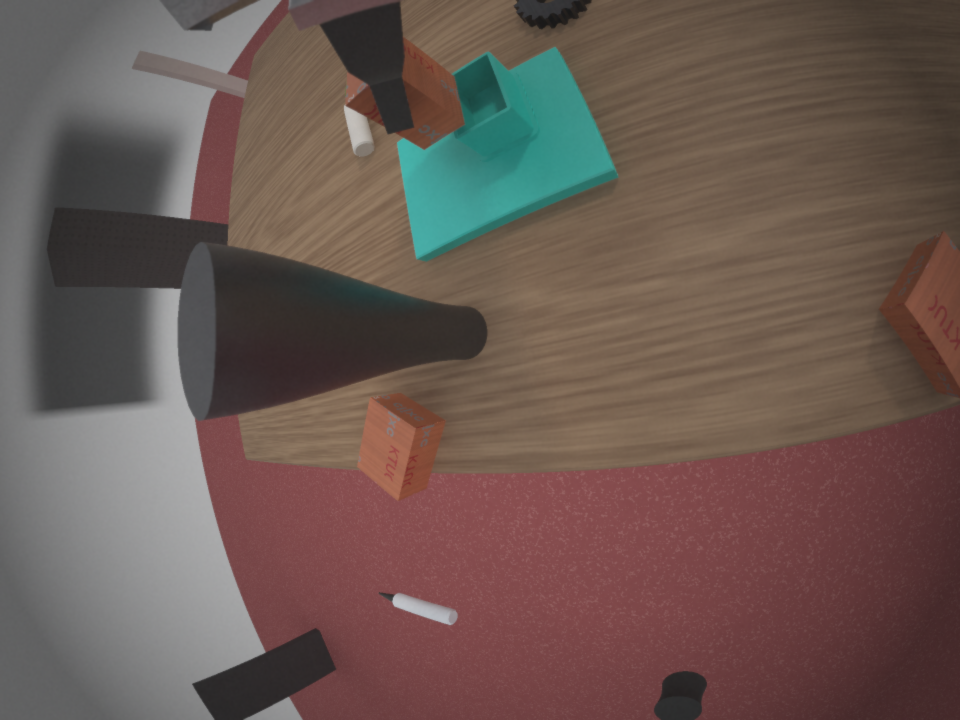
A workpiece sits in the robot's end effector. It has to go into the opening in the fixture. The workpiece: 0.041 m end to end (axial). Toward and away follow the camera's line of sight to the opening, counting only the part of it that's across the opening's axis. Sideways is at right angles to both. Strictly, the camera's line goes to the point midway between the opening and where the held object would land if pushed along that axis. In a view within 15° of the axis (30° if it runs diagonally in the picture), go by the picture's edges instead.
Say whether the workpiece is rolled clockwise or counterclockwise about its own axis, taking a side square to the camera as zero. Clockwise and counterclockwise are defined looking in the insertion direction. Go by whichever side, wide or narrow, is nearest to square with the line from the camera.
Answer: clockwise
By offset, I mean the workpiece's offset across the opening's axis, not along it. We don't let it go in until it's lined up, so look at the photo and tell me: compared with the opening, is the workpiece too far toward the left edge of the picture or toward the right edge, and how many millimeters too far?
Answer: Toward the left edge, 14.9 mm
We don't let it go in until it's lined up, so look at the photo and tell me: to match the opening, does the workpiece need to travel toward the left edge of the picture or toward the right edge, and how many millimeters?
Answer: Toward the right edge, 14.9 mm
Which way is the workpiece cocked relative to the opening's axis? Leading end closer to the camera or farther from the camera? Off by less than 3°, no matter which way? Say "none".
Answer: closer
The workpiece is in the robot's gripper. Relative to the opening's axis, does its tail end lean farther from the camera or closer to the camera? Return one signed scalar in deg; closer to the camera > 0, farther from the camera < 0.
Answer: -4
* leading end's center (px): [439, 111]
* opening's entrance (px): [472, 92]
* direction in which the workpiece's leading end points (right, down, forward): [0.57, 0.03, 0.82]
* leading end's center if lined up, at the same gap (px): [470, 91]
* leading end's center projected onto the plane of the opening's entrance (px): [441, 113]
